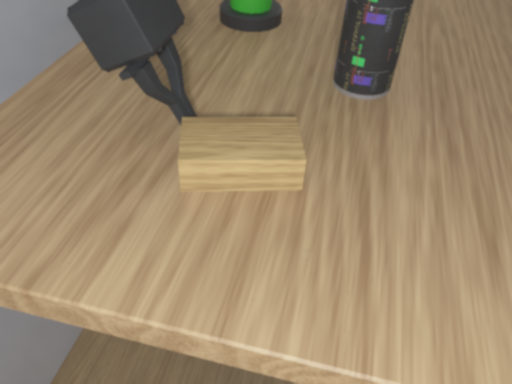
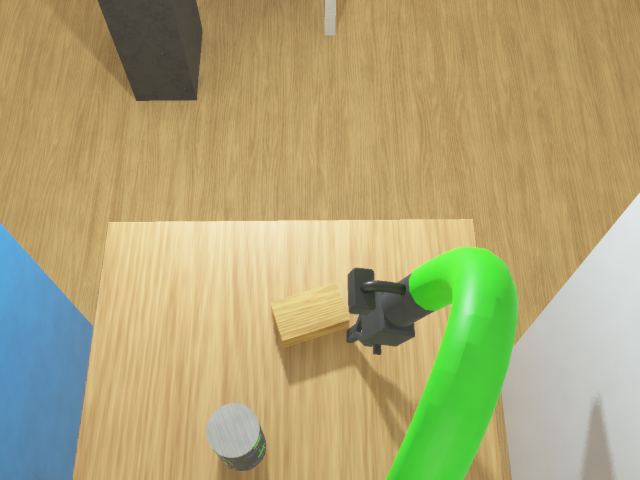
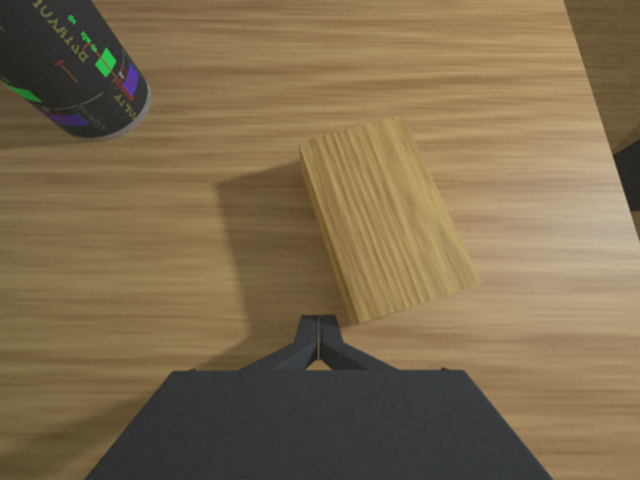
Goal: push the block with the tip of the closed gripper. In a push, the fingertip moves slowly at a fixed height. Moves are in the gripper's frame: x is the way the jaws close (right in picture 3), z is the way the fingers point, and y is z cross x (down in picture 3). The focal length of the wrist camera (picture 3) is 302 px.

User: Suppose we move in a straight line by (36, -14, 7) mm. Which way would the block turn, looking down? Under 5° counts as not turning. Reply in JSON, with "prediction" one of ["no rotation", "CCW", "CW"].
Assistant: {"prediction": "CCW"}
